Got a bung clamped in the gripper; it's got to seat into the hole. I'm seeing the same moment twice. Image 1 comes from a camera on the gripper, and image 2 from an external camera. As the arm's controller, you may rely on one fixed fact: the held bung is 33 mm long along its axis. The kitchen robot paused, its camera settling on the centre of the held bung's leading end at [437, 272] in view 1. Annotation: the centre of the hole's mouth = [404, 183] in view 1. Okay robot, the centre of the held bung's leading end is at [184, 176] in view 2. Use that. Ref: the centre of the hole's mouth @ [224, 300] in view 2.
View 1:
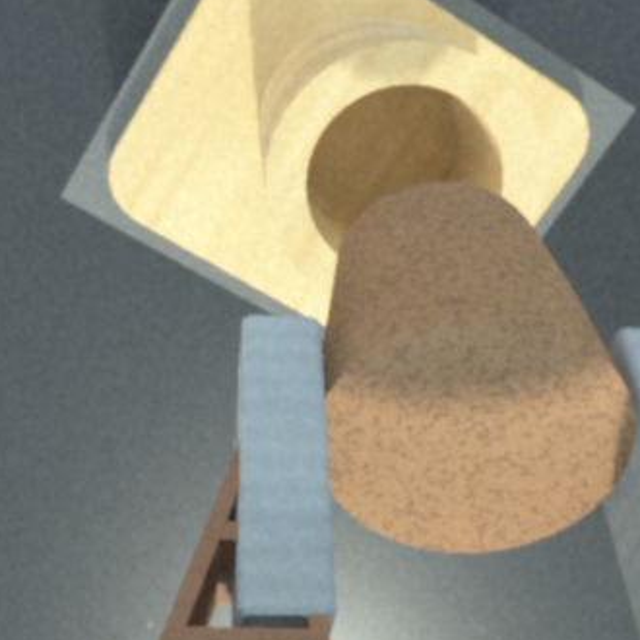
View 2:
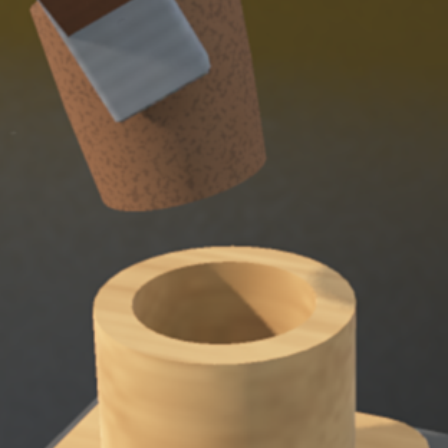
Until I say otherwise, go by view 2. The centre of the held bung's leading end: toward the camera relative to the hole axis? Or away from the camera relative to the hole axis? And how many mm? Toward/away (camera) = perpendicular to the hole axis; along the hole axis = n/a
Toward, 1.3 mm

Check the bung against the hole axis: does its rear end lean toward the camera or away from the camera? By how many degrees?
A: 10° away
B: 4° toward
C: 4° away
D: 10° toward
C

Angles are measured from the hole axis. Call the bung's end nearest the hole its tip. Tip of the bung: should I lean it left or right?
Left.

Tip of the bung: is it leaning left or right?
Right.
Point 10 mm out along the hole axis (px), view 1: [416, 201]
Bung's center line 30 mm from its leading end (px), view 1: [468, 425]
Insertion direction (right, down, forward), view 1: [-0.04, -0.31, 0.95]
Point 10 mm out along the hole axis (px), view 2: [222, 246]
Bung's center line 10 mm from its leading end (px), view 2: [168, 119]
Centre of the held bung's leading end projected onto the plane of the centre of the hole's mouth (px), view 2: [188, 305]
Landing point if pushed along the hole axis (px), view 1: [406, 220]
